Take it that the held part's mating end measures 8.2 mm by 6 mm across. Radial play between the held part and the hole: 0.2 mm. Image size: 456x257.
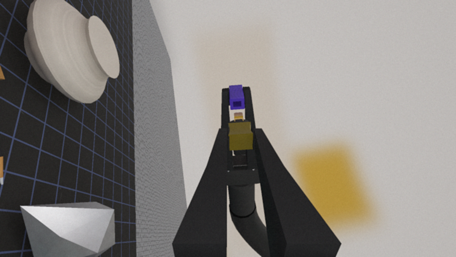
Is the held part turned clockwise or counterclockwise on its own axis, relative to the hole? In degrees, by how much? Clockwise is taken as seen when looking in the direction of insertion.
Unclear from this view: somewhere between 15.0° clockwise and 19.0° counterclockwise. A closer look or another angle would help.
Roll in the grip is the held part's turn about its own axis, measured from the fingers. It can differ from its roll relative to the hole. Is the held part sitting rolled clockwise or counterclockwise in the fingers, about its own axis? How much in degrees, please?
Hard to tell from this view: probably between 15.0° clockwise and 19.0° counterclockwise. I'd look again from closer, or from another side.
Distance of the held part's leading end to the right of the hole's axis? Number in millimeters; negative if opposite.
0.0
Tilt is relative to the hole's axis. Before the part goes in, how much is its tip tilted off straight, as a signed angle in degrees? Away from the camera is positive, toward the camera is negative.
+6.8°
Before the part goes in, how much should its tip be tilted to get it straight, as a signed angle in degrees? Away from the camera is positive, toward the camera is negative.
-6.8°
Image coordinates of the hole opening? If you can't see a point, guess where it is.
[237, 104]
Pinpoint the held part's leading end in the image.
[238, 114]
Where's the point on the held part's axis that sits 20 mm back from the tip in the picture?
[239, 123]
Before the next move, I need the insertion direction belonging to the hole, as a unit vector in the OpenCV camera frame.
[-0.02, -0.59, 0.81]
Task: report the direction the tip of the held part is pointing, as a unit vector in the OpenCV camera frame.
[0.00, -0.49, 0.87]
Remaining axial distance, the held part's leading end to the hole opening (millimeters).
19.5 mm
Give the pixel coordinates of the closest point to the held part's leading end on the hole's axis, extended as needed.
[238, 114]
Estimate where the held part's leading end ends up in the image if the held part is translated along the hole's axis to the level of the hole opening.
[237, 104]
